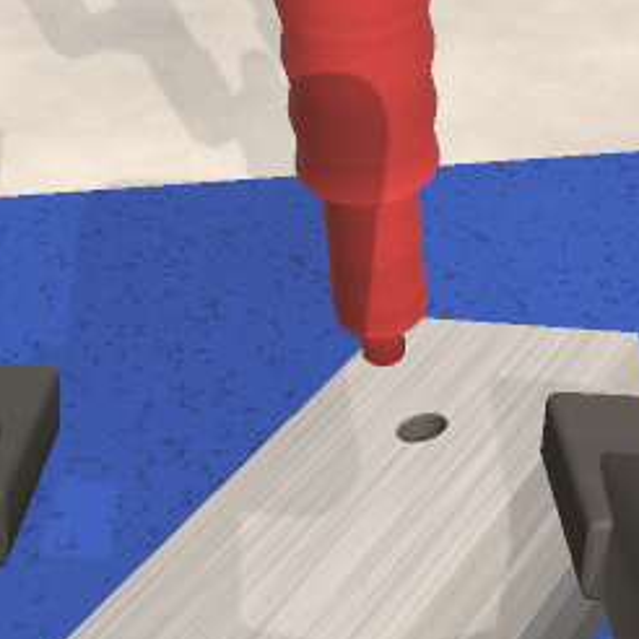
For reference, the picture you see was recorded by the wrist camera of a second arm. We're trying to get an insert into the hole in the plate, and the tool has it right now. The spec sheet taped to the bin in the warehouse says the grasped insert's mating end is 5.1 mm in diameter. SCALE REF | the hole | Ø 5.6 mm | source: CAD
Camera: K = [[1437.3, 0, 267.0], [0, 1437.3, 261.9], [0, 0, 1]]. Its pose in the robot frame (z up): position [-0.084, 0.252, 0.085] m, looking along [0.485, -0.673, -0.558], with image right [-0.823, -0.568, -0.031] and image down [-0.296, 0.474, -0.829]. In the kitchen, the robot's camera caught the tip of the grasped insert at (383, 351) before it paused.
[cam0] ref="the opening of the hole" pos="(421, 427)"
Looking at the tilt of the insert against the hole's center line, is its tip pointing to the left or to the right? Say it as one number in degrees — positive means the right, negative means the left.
-7

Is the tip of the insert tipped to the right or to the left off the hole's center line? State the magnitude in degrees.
Left, 7°

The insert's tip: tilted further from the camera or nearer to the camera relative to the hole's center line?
Further

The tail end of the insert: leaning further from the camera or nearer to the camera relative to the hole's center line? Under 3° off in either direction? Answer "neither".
Nearer

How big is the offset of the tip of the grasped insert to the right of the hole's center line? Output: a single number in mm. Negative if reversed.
-2

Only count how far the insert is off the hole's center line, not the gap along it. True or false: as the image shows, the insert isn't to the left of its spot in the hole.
False

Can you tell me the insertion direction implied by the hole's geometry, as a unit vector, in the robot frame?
[-0.30, 0.00, -0.95]

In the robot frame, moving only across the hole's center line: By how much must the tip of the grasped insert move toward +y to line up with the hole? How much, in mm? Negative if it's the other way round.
3

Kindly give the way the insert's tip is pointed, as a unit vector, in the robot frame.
[0.03, -0.19, -0.98]

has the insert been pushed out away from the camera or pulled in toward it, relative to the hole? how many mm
pushed out away from the camera, 5 mm

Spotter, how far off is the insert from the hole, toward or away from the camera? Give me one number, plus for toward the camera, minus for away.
-5 mm

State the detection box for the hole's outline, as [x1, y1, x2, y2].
[398, 414, 445, 441]

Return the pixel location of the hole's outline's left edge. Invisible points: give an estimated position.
(398, 433)

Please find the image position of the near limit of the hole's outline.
(425, 439)

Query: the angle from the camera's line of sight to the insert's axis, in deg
42°

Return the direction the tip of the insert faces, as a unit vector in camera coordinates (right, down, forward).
[0.11, 0.72, 0.69]

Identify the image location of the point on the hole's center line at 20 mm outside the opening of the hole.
(379, 277)

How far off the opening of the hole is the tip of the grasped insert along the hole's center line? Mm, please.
8 mm

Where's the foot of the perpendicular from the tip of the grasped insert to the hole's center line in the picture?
(405, 367)

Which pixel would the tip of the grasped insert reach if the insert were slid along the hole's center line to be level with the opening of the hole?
(400, 409)
